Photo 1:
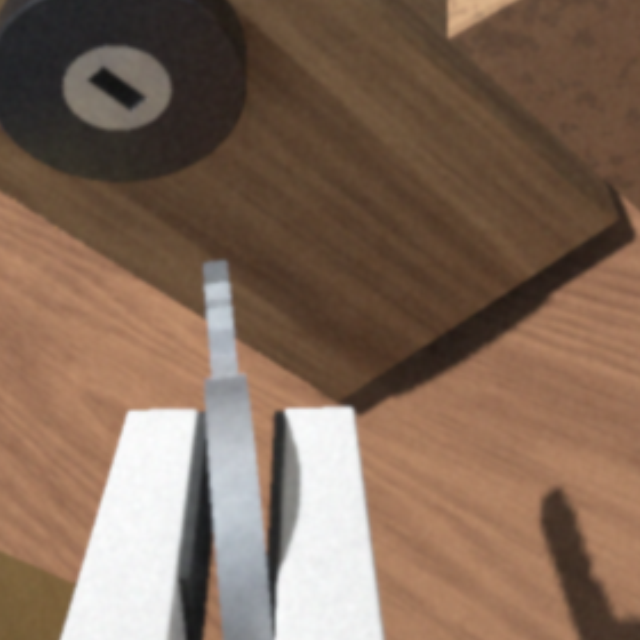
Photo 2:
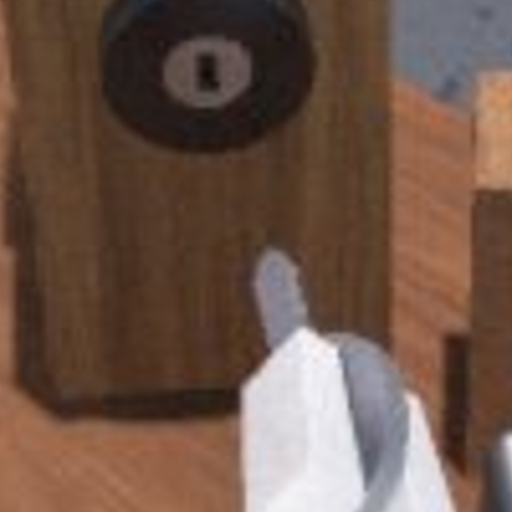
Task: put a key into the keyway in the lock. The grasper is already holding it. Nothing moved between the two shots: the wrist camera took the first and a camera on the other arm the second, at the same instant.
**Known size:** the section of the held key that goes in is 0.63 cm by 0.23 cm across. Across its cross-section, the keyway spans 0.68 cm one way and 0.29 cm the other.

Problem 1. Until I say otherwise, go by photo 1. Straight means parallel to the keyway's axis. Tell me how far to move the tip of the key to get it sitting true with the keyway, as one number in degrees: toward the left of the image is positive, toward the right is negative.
-3.0°
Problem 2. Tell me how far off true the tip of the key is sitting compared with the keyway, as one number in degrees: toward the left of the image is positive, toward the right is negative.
3.0°
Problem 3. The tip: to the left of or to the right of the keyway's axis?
right
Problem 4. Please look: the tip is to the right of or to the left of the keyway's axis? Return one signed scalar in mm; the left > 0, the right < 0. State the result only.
-11.3
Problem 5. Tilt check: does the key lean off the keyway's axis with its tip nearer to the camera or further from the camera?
further
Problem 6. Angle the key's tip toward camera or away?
toward
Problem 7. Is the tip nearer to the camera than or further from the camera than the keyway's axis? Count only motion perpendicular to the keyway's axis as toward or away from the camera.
further
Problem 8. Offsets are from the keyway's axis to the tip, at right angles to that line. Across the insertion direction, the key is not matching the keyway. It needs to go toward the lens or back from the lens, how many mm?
Toward the lens, 2.0 mm.
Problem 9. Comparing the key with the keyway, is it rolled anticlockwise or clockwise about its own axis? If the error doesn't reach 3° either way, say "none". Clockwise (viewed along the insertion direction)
clockwise
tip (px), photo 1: (215, 268)
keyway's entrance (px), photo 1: (117, 88)
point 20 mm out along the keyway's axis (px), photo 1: (105, 211)
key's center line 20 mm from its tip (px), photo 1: (230, 433)
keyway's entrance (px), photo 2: (207, 72)
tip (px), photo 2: (272, 255)
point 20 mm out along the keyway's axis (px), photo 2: (219, 171)
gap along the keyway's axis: 25.7 mm
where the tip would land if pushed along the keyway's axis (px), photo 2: (253, 123)
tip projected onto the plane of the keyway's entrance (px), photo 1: (214, 105)
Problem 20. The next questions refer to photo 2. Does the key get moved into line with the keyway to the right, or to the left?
left
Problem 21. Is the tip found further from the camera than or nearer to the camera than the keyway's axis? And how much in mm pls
10.1 mm further
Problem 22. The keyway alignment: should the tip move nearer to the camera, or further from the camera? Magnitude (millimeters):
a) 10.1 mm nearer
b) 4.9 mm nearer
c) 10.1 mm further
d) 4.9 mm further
a
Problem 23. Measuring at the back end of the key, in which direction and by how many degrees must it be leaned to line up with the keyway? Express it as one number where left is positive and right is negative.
+4.6°
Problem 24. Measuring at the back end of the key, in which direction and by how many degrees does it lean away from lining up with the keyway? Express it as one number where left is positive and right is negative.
-4.6°
